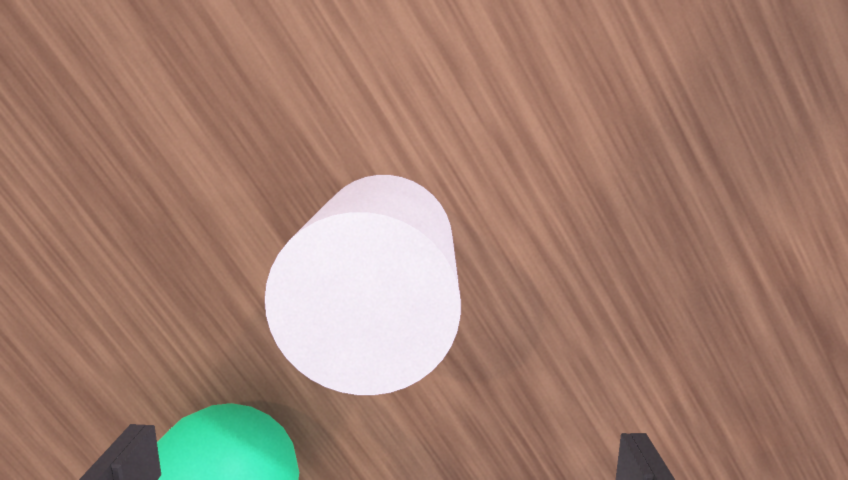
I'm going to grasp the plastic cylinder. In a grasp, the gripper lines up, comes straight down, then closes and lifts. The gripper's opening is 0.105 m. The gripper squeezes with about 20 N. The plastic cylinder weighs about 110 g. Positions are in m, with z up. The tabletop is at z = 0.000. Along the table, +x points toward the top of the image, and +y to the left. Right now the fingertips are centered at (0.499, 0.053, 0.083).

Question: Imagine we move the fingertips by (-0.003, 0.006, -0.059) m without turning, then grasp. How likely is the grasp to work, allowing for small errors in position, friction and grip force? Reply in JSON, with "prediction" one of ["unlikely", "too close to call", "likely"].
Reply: {"prediction": "unlikely"}
